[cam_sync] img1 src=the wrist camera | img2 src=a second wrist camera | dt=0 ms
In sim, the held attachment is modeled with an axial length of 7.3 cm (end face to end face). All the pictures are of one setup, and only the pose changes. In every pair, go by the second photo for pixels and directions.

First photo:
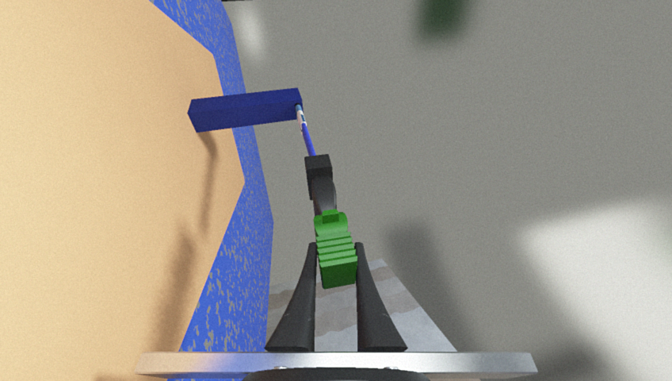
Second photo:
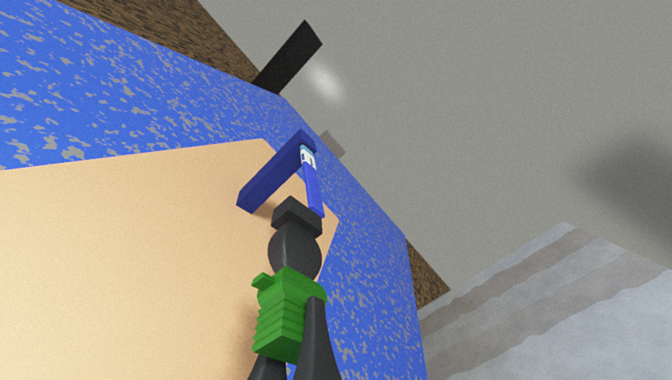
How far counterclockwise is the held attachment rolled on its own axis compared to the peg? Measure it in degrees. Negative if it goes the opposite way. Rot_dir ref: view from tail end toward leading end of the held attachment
0
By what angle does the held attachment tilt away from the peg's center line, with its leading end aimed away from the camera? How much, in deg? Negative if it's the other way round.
-1
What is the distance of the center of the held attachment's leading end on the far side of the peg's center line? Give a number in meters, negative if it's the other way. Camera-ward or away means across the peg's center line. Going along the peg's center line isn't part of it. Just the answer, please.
-0.0098
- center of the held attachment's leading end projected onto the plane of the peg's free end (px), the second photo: x=297, y=202

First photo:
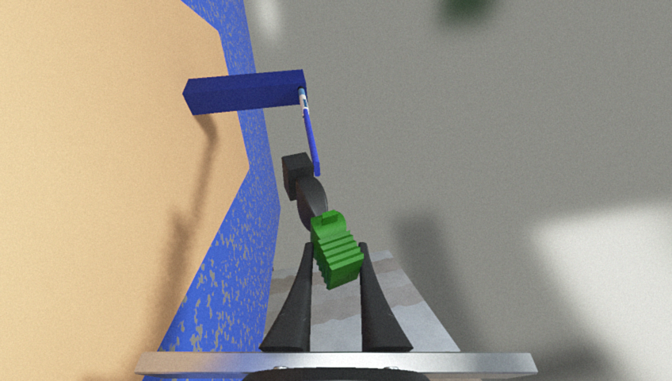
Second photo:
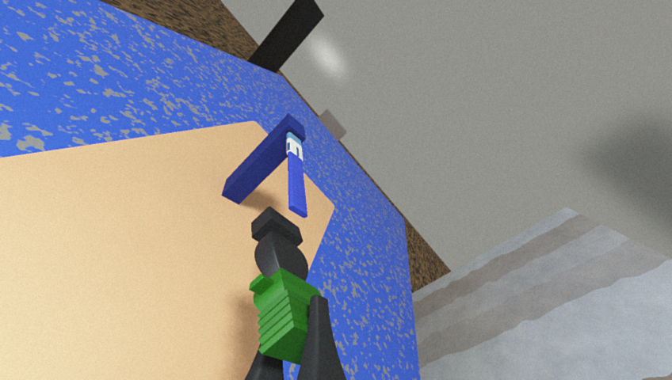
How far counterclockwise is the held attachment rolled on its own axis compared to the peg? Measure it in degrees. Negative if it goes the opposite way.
-6
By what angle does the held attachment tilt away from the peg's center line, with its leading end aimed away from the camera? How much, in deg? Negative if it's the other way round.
+10
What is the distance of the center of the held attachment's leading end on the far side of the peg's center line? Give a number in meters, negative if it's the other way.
+0.0074
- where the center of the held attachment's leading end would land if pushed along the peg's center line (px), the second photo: x=276, y=221

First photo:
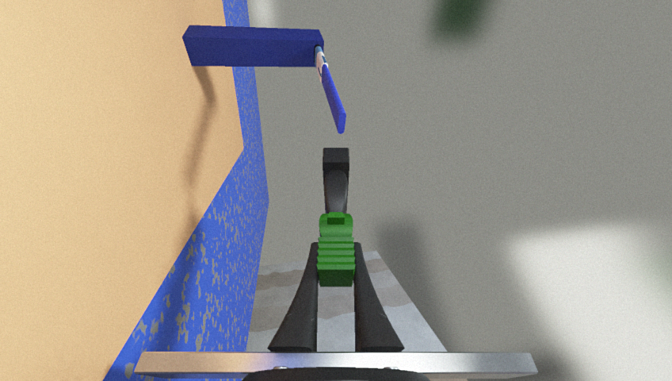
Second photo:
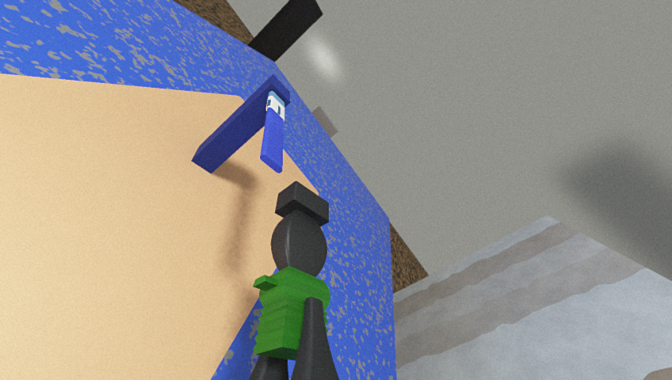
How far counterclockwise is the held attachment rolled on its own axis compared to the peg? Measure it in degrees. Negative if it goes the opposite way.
+5
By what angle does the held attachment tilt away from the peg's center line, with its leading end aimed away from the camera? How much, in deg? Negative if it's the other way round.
-8
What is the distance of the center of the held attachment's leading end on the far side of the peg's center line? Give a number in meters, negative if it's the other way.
+0.0199
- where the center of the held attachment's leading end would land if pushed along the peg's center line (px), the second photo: x=303, y=194

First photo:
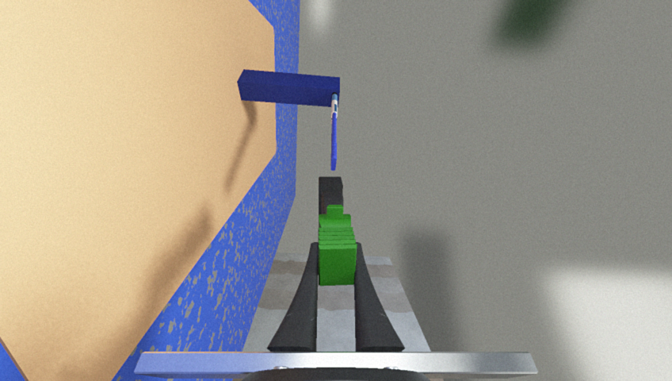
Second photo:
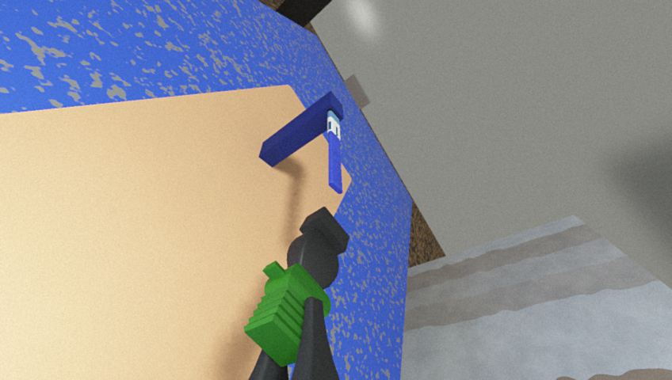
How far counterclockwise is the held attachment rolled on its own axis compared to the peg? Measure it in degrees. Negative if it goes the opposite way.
+3
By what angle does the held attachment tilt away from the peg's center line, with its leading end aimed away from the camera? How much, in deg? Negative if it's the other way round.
+22
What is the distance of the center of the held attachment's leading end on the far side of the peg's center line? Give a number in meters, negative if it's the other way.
-0.0023
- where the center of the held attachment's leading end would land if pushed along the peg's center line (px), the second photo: x=327, y=186

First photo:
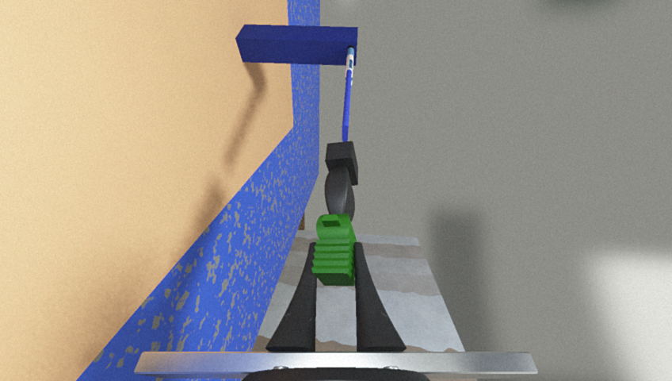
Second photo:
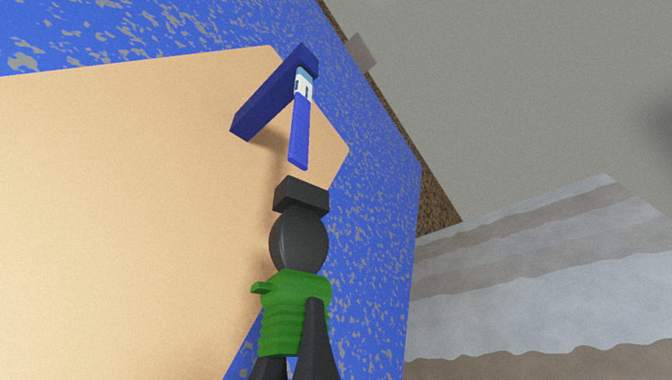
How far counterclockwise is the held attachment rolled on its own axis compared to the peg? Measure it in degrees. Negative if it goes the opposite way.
+11
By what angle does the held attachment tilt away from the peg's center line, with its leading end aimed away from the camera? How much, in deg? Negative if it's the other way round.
0
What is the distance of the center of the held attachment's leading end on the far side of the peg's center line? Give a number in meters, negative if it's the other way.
+0.0027
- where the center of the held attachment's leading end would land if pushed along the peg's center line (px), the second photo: x=303, y=168
